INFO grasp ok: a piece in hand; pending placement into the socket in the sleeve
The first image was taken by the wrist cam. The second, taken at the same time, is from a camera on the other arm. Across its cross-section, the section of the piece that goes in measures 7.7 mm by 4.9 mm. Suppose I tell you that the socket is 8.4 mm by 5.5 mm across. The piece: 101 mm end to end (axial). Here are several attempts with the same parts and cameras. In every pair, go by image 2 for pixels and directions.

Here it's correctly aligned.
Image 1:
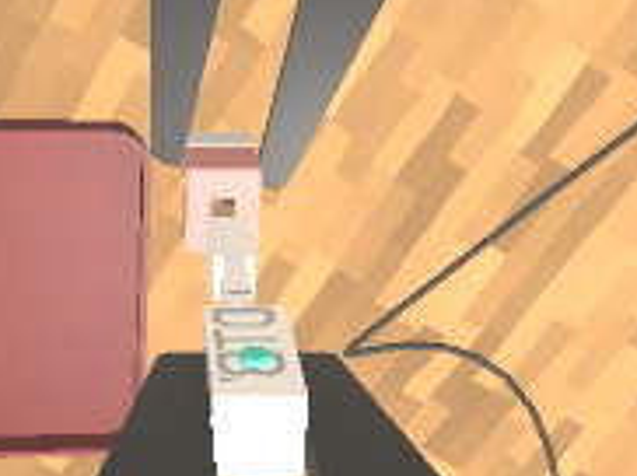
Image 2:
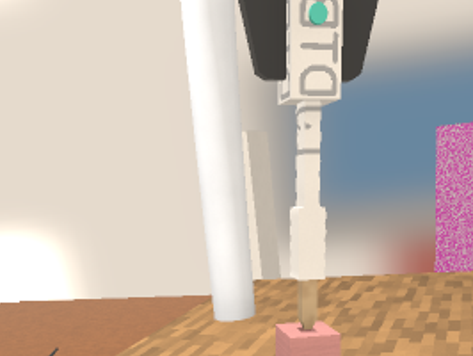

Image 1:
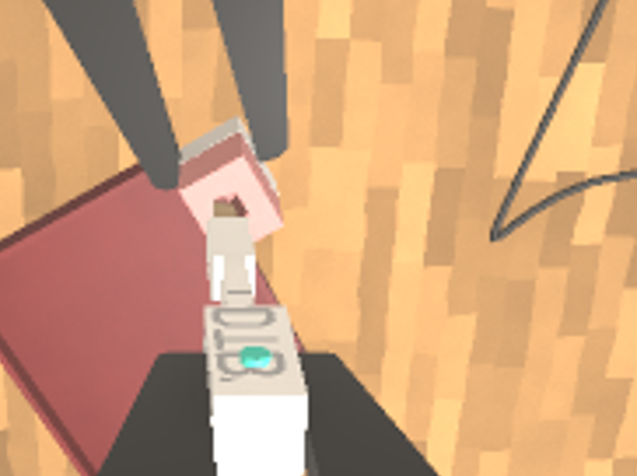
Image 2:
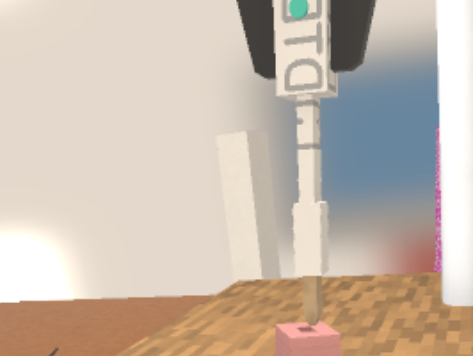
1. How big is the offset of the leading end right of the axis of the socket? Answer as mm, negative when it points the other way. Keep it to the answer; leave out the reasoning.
2.2

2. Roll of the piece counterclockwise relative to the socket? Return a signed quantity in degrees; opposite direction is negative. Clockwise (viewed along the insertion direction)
-31

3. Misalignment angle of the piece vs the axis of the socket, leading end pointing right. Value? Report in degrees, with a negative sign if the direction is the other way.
2

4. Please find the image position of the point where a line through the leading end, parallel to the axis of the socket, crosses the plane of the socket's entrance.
(313, 329)

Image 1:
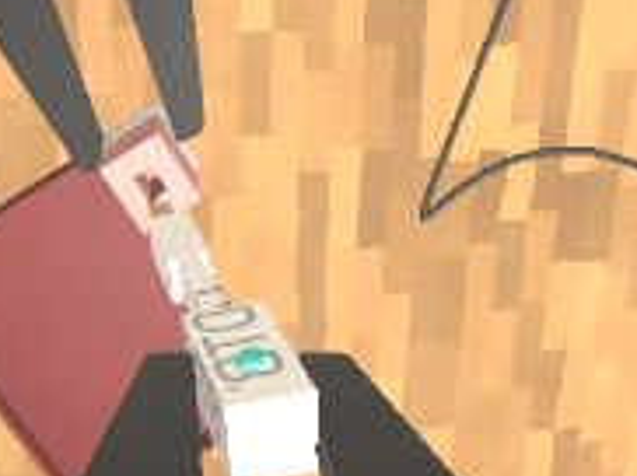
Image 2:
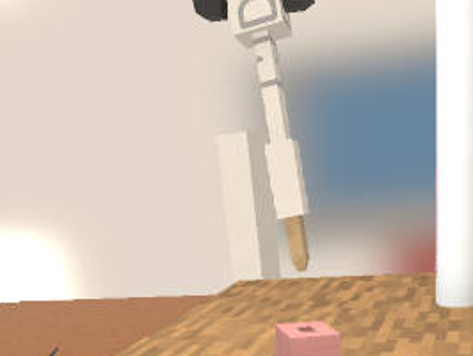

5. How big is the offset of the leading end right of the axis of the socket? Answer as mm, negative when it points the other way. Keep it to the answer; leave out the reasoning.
-1.6

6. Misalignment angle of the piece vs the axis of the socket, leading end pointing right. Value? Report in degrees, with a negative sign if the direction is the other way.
10

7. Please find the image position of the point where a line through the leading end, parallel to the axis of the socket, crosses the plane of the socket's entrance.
(302, 329)

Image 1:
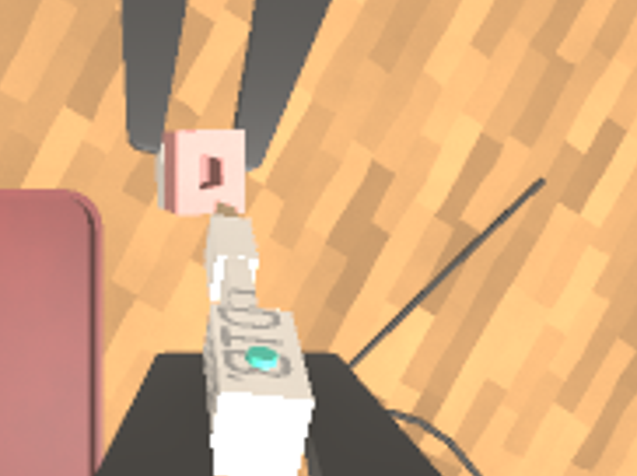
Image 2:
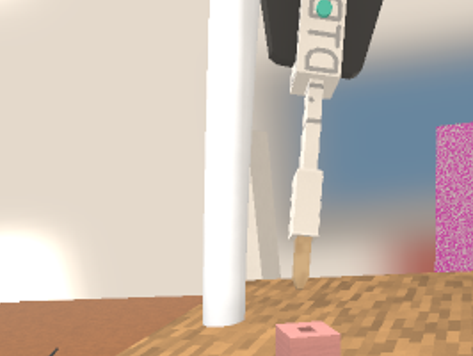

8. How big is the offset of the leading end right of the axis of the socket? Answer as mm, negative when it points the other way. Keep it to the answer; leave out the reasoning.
-2.7

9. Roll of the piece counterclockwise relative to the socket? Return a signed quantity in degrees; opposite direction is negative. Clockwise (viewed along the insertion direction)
-7

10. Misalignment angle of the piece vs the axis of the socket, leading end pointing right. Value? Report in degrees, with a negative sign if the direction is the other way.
-4

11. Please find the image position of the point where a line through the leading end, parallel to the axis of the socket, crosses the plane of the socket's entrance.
(299, 323)

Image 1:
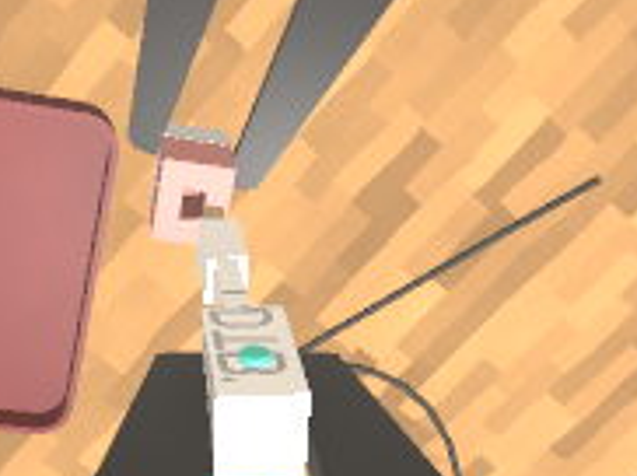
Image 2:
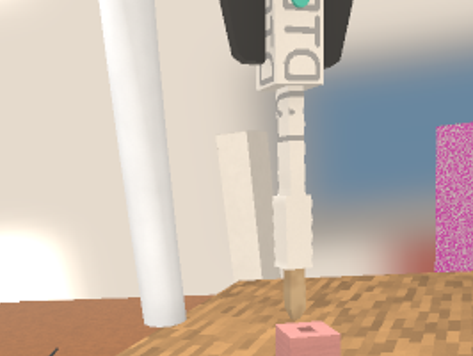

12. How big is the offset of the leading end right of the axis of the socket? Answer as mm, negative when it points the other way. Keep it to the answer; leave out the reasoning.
-4.2

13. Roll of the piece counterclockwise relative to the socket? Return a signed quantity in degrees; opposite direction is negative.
9

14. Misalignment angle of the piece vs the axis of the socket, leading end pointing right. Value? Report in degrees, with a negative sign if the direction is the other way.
1

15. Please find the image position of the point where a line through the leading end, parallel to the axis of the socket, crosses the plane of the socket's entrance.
(294, 329)

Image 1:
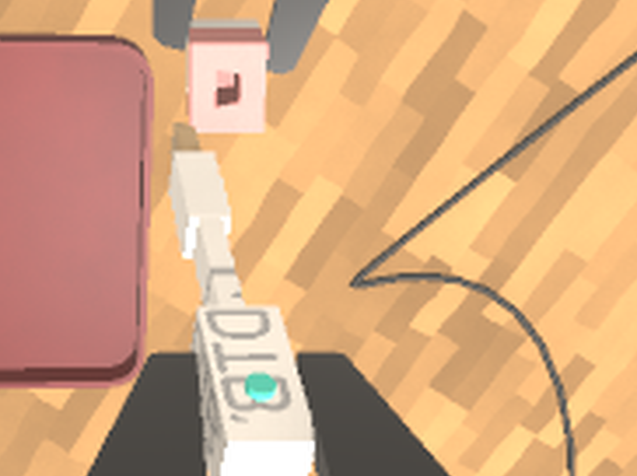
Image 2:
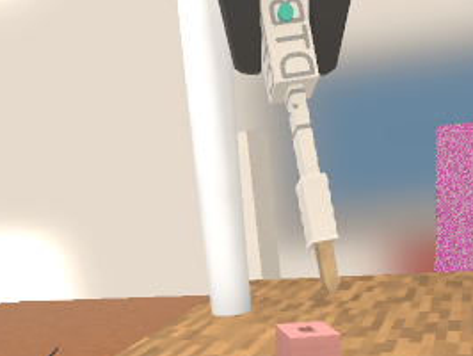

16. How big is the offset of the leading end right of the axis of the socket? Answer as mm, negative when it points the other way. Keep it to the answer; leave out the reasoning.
8.5

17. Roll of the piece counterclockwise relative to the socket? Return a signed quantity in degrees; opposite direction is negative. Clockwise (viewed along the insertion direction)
-4

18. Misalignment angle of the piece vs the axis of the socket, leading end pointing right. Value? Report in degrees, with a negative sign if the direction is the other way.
12

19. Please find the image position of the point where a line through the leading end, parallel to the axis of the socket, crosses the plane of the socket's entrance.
(331, 322)
